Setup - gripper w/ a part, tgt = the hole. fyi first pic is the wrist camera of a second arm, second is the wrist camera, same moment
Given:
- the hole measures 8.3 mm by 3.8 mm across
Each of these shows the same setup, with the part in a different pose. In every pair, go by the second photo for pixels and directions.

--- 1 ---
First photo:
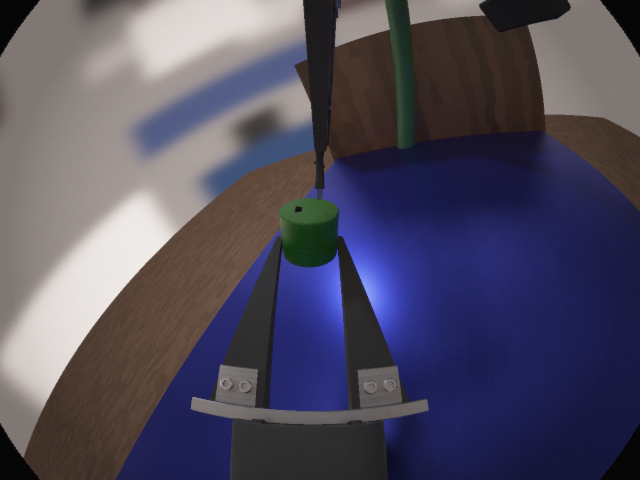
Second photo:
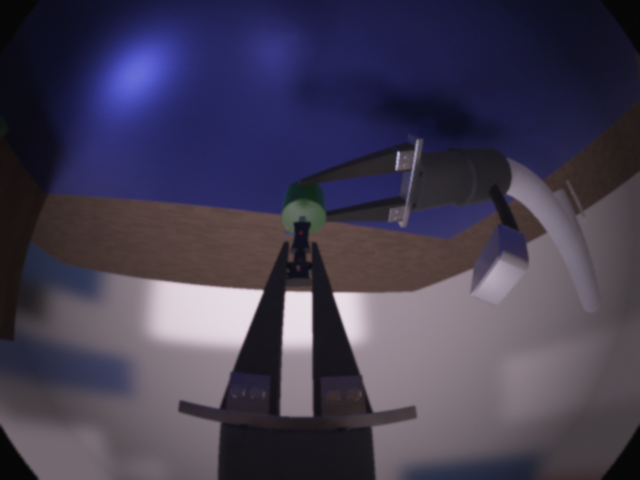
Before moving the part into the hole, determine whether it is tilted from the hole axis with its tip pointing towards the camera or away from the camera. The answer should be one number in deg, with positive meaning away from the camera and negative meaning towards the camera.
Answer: 0

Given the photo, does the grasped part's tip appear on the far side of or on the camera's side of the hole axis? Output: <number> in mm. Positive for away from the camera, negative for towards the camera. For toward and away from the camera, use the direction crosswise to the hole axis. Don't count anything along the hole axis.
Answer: -12.0

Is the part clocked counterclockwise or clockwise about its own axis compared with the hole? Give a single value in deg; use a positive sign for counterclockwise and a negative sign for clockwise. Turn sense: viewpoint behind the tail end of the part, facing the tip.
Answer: -2
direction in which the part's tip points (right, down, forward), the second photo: [-0.01, -0.70, 0.71]

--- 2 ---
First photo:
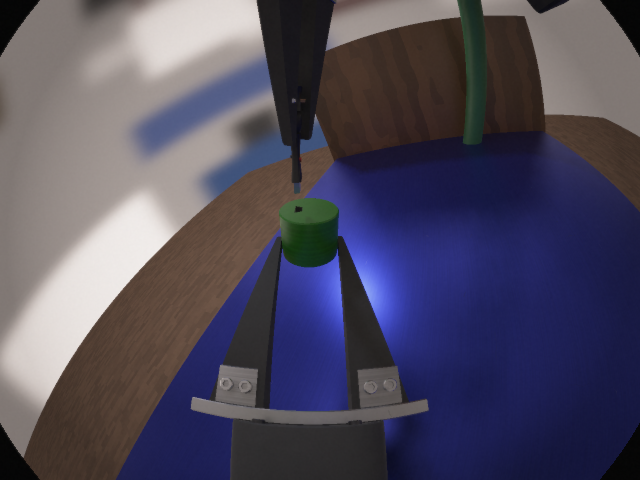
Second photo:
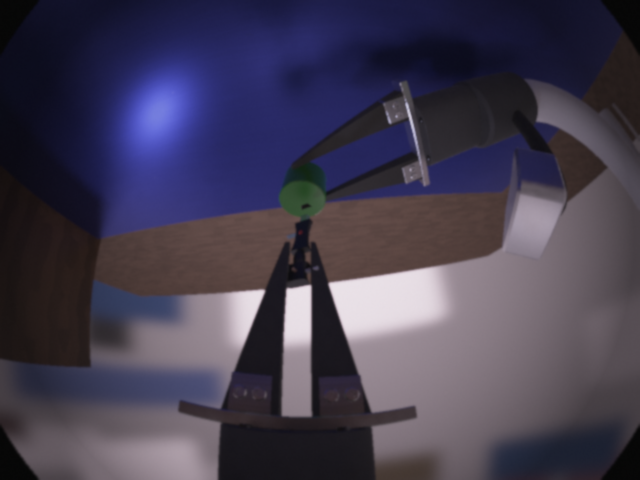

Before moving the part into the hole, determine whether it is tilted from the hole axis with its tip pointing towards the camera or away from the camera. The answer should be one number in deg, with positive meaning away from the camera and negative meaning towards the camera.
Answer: 0

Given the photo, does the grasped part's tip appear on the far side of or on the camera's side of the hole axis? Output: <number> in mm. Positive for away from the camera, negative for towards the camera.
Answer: 0.0

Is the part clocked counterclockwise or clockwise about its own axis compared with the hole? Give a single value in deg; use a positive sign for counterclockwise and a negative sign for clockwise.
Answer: 0
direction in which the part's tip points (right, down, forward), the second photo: [0.04, -0.74, 0.67]

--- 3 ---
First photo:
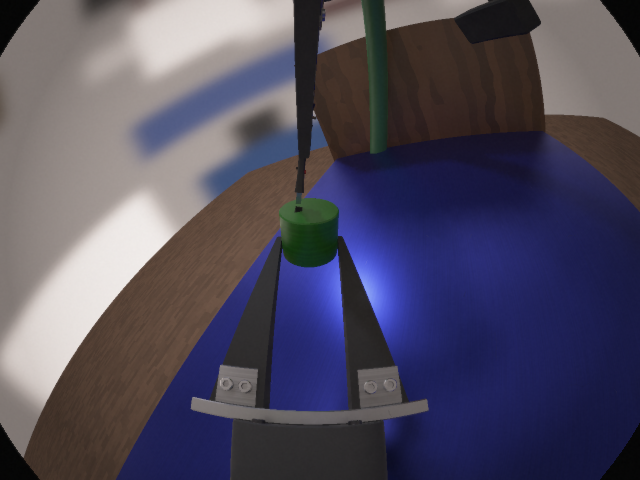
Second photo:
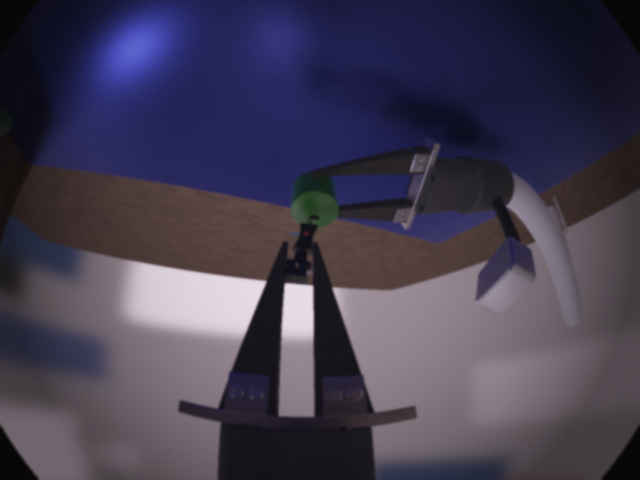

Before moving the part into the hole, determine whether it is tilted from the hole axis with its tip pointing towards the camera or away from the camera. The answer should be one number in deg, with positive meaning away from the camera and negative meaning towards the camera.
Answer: +7

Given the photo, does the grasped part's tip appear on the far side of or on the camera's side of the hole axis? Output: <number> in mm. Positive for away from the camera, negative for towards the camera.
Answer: +0.1

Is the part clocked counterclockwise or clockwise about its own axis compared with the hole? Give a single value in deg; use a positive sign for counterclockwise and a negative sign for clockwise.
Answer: +2
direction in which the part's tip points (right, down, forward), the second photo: [0.12, -0.64, 0.76]
